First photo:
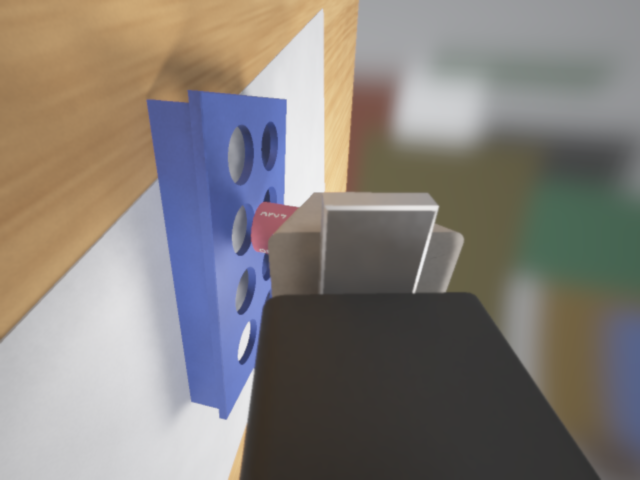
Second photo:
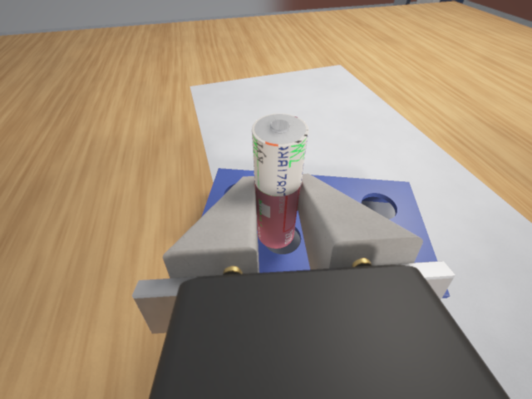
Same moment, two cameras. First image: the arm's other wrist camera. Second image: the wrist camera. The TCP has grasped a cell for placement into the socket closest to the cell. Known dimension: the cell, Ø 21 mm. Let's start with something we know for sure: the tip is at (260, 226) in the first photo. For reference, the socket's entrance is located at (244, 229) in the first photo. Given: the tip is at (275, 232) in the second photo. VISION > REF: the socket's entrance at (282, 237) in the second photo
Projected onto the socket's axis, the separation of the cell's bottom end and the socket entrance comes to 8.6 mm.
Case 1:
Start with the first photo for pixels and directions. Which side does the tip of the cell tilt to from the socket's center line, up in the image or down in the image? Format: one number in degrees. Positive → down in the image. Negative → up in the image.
0.0
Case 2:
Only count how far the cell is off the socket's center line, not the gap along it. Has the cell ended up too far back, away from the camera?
No
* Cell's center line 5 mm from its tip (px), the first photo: (272, 228)
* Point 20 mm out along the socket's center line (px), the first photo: (288, 236)
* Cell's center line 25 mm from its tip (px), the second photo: (276, 205)
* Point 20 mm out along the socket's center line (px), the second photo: (283, 217)
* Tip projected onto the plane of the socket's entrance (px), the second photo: (275, 240)
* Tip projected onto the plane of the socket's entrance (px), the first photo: (241, 223)
